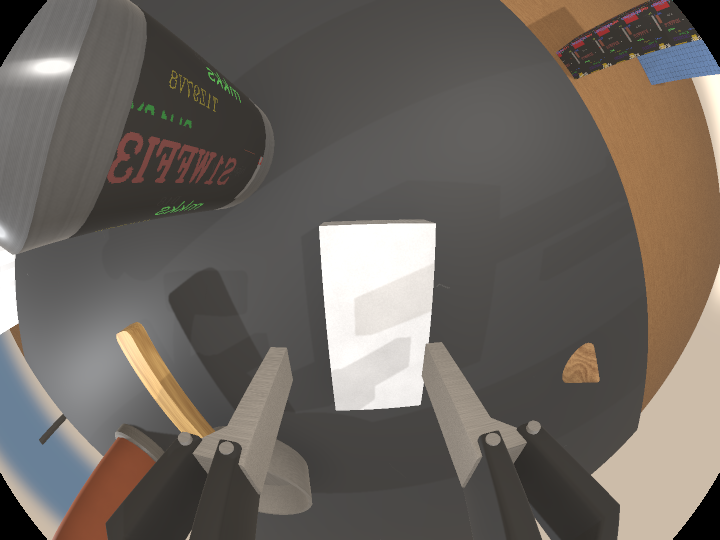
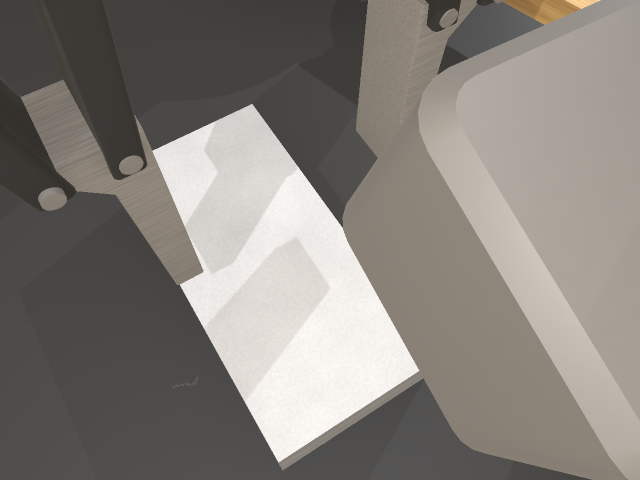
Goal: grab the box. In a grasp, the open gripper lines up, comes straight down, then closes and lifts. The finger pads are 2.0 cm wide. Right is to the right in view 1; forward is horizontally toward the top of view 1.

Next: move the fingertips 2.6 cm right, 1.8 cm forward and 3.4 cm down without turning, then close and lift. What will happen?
A finger hits the box on the way in.
